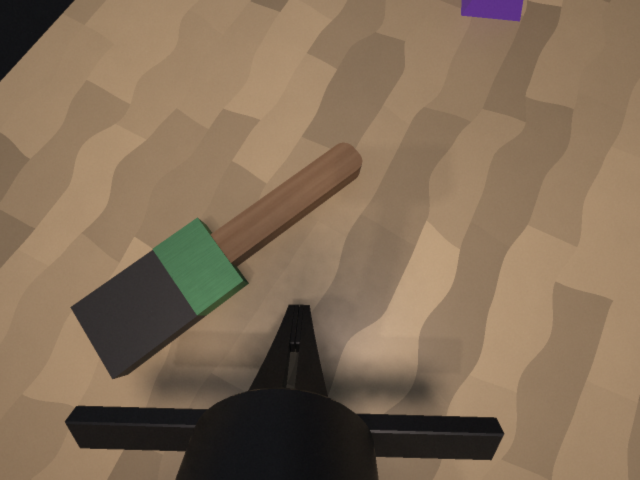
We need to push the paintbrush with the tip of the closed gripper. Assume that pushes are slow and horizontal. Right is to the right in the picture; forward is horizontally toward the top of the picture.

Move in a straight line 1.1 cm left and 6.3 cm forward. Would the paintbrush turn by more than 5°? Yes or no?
Yes
